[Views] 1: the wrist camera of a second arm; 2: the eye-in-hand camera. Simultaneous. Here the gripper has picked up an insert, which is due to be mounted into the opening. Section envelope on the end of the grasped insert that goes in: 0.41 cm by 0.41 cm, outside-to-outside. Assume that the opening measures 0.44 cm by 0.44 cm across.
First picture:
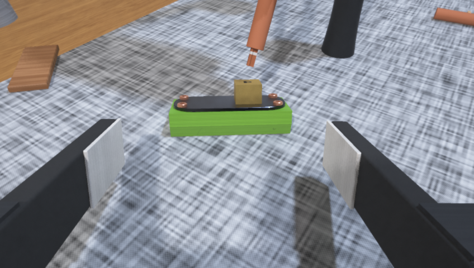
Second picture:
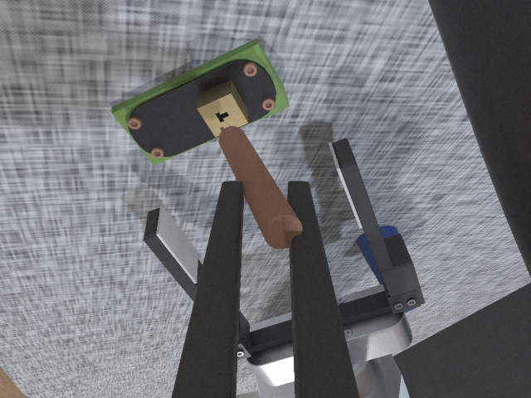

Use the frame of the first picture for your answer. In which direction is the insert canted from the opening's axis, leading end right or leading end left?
left

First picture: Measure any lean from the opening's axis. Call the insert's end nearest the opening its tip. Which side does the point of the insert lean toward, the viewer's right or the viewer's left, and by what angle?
The viewer's left, 14.6°

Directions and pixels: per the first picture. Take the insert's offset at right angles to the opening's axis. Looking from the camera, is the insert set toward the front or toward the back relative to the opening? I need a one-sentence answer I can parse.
It is set toward the front.

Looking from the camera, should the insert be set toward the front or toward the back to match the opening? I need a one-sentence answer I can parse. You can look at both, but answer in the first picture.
It should be set toward the back.

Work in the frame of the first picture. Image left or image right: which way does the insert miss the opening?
Image right

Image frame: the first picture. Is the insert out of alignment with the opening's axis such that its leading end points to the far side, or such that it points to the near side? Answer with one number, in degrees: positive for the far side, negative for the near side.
-7.7
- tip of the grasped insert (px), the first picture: (249, 66)
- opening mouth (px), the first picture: (247, 82)
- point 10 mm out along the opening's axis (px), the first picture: (247, 64)
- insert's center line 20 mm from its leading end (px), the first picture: (259, 31)
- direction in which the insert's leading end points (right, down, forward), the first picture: [-0.25, 0.94, 0.21]
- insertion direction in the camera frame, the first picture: [0.00, 0.94, 0.34]
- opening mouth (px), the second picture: (222, 116)
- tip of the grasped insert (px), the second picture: (226, 129)
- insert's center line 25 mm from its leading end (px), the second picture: (241, 155)
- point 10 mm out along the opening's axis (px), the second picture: (222, 129)
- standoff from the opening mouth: 9.3 mm
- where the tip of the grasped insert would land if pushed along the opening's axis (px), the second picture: (226, 116)
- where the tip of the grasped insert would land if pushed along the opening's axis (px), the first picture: (249, 82)
